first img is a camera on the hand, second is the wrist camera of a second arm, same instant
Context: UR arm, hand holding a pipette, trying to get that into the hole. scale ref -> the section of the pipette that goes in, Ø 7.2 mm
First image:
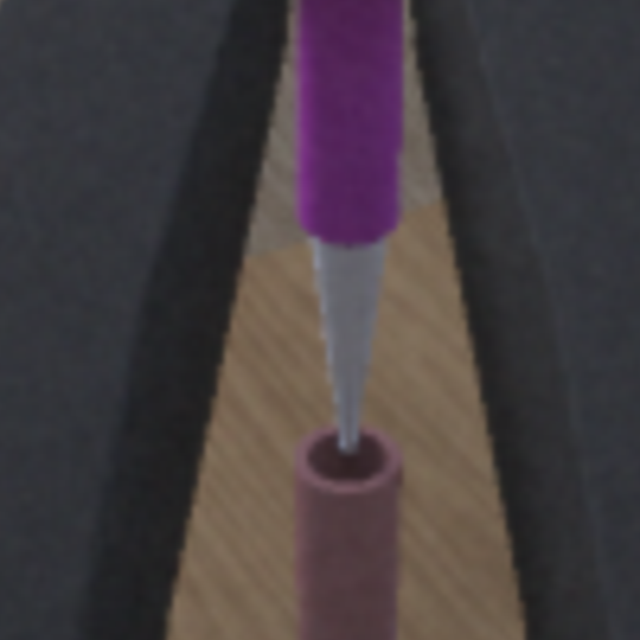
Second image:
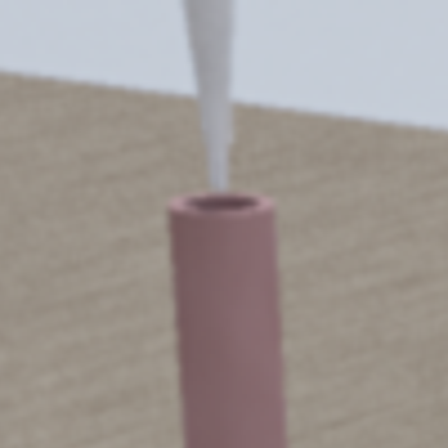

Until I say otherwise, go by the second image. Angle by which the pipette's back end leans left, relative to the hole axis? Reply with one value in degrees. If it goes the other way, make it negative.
0.0
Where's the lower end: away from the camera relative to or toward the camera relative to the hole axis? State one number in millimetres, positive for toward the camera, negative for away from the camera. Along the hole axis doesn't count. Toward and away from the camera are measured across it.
0.0
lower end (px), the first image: (348, 448)
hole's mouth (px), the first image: (348, 457)
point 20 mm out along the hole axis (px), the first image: (349, 300)
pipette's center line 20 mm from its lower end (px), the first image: (349, 290)
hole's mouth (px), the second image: (221, 202)
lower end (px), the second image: (220, 189)
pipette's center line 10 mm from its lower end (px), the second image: (213, 84)
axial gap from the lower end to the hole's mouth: 1.3 mm
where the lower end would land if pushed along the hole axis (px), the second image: (220, 203)
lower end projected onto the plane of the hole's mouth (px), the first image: (348, 457)
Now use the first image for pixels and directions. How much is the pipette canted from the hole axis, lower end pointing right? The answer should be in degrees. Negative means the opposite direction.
0.0
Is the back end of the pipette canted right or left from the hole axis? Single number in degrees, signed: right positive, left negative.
0.0
